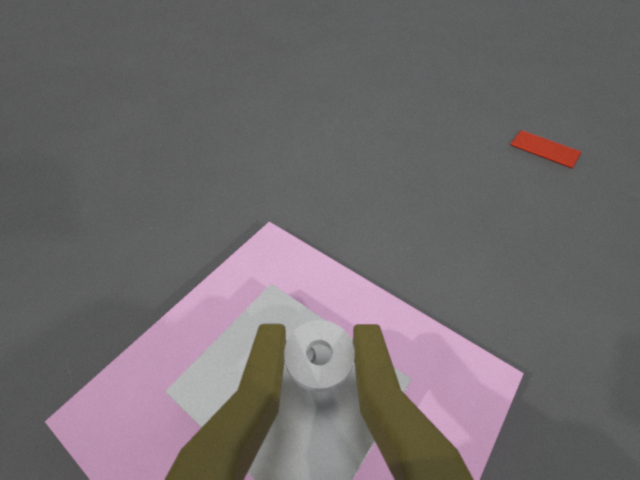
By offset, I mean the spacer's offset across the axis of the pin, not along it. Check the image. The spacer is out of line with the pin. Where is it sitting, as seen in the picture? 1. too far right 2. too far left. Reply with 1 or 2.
1

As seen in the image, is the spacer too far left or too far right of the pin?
Too far right

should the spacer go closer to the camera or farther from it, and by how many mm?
farther from the camera, 1 mm

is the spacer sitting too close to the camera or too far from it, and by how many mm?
too close to the camera, 1 mm

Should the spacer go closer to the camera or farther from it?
Farther
